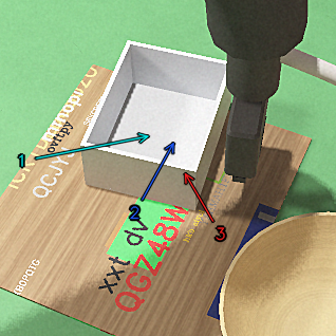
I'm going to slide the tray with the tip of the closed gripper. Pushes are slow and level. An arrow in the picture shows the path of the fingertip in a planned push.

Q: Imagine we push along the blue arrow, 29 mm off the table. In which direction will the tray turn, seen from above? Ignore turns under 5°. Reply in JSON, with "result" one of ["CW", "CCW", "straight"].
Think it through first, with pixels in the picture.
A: The push goes from [142, 199] to [173, 143].
In the picture, it goes mostly up.
The center of mass is at [160, 127]. Projected to the push's height, it's at [160, 122].
The push's line passes right of the center of mass.
Pushing up, right of the center of mass, turns it counterclockwise.
Answer: {"result": "CCW"}
